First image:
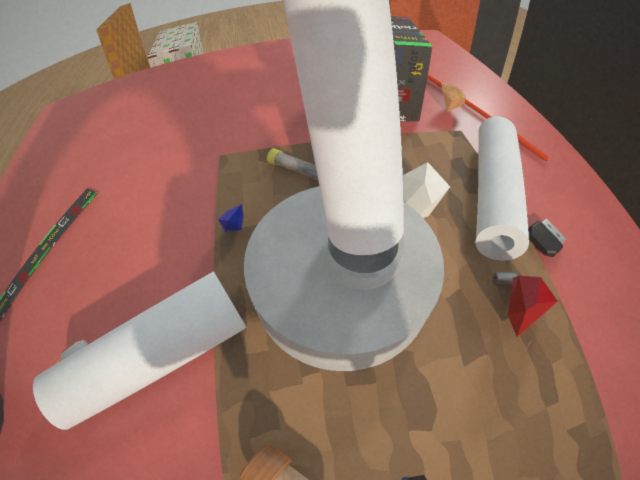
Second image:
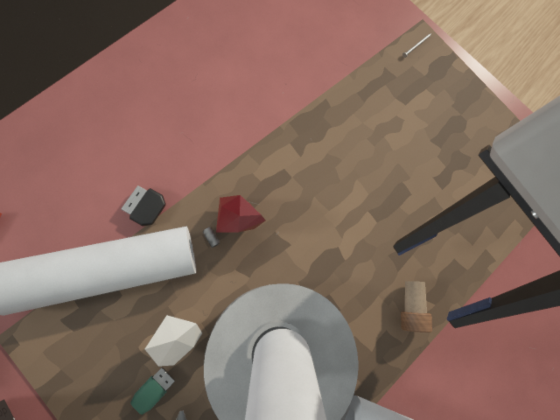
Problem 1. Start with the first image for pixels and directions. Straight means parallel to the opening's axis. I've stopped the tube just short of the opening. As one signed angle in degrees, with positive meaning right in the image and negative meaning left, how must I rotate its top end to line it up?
10°

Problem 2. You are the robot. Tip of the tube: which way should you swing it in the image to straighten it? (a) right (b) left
b

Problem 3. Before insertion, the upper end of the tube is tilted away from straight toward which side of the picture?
Left

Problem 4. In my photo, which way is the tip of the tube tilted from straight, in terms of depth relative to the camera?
Toward the camera
